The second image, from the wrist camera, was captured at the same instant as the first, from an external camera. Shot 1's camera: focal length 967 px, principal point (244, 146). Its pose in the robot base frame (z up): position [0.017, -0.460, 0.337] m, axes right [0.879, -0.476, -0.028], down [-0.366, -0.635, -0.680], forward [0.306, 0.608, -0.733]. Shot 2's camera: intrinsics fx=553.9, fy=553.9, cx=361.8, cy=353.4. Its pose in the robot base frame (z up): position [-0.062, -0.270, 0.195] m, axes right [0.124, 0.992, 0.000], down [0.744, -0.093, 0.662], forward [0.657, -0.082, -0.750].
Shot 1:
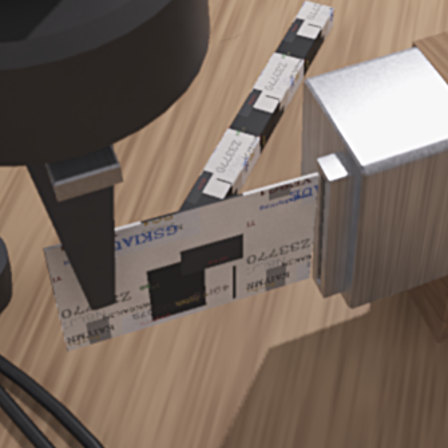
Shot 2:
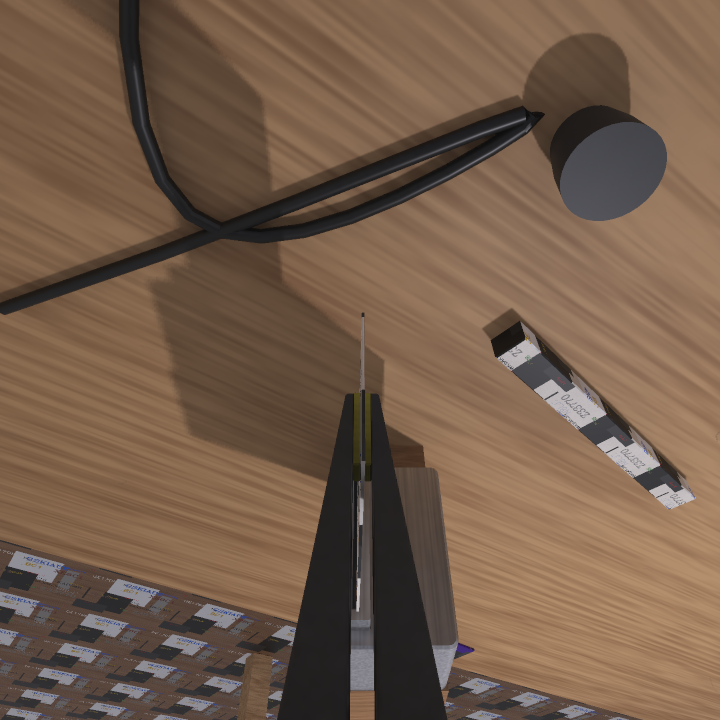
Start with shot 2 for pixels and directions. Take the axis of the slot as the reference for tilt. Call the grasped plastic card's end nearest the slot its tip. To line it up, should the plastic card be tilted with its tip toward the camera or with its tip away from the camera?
Tilt it 2° with its tip toward the camera.
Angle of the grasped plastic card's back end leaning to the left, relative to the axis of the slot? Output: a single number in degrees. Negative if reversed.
-1
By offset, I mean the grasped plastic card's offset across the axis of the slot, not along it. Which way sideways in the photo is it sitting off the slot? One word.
right
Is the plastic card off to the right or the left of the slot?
It's off to the right.
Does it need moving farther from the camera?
Yes.
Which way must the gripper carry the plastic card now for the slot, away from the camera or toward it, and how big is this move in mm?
Away from the camera, 2 mm.
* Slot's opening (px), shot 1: (320, 233)
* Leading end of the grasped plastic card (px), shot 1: (313, 228)
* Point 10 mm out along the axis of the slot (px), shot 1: (292, 242)
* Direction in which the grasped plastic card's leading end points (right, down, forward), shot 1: [0.94, -0.25, 0.24]
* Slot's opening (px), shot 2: (355, 534)
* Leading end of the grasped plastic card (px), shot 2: (358, 537)
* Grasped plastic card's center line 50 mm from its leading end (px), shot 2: (360, 457)
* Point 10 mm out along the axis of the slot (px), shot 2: (355, 519)
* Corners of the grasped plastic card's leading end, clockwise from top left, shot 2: (357, 478), (359, 478), (359, 607), (356, 607)
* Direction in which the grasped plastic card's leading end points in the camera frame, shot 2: [-0.02, 0.73, 0.69]
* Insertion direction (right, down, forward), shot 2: [0.00, 0.75, 0.66]
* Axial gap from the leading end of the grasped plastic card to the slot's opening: 2 mm
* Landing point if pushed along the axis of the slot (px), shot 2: (358, 540)
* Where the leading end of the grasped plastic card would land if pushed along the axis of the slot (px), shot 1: (319, 226)
